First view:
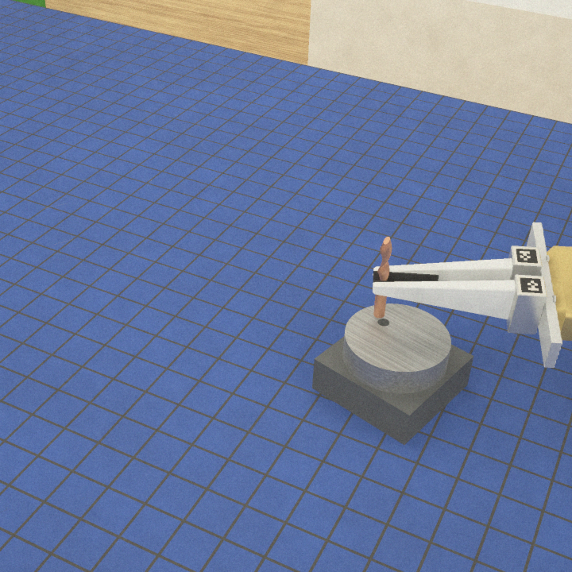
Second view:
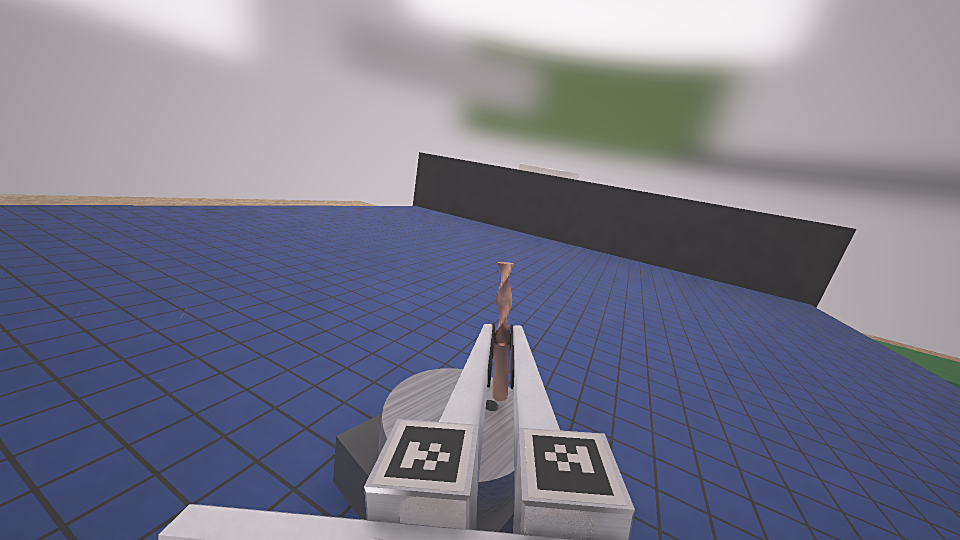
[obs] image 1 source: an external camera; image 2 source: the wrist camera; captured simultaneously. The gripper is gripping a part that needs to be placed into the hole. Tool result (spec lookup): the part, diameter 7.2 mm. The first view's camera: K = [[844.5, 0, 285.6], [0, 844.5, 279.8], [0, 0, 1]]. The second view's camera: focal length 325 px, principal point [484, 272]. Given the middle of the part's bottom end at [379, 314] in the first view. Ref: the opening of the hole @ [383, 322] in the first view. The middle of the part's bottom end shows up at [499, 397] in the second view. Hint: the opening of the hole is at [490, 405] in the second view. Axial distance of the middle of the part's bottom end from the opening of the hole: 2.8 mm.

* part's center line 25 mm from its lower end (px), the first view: [381, 287]
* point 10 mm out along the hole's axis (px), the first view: [385, 310]
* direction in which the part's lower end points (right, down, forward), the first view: [0.01, 0.71, 0.71]
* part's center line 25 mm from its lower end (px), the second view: [501, 348]
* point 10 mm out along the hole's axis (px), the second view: [494, 387]
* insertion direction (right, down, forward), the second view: [-0.18, 0.94, 0.28]
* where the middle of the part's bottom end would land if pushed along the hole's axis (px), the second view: [498, 402]
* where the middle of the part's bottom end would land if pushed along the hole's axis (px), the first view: [378, 318]
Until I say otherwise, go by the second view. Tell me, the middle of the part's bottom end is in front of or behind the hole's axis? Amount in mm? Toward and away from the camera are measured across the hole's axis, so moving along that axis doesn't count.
behind, 4 mm
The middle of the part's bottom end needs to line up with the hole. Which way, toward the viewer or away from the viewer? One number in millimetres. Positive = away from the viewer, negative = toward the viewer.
-4
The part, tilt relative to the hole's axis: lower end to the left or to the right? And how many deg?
right, 9 degrees
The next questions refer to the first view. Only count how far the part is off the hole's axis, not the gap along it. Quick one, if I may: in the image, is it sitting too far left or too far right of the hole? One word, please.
left
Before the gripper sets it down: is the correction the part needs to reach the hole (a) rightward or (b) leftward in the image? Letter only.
a
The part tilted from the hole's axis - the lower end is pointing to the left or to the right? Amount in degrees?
right, 1 degree
